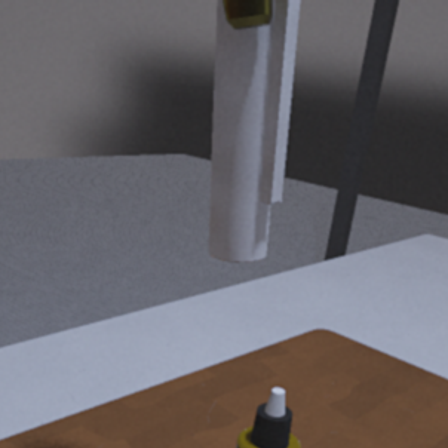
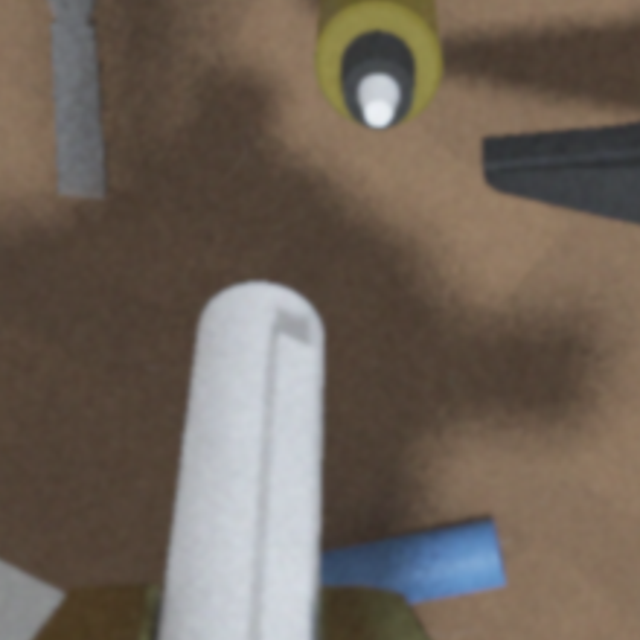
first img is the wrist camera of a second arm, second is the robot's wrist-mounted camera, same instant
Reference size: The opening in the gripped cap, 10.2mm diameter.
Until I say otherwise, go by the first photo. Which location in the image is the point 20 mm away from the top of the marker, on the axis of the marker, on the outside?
(294, 299)
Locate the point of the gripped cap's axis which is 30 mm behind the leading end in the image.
(247, 89)
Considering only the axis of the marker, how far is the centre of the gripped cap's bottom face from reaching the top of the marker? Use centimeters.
2.4 cm
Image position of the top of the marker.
(278, 390)
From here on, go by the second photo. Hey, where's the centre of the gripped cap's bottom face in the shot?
(261, 335)
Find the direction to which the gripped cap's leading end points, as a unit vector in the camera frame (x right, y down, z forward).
[-0.07, -0.70, 0.72]
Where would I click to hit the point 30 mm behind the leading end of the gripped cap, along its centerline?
(246, 537)
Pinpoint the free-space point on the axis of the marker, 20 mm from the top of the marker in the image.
(378, 196)
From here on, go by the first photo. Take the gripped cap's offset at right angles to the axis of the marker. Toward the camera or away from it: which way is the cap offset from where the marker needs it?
Away
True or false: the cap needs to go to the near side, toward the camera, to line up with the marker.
True
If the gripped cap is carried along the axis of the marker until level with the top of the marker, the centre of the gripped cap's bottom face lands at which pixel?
(224, 359)
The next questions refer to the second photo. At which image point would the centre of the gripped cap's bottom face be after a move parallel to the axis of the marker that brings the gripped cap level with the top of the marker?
(274, 223)
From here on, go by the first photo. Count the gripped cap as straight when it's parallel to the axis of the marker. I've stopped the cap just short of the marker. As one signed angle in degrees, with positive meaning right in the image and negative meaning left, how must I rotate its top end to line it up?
3.3°
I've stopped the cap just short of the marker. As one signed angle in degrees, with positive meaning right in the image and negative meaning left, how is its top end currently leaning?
-3.3°
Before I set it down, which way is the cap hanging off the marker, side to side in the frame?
Left
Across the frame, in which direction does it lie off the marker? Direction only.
left
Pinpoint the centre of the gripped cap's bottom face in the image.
(237, 254)
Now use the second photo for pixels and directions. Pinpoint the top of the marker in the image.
(378, 113)
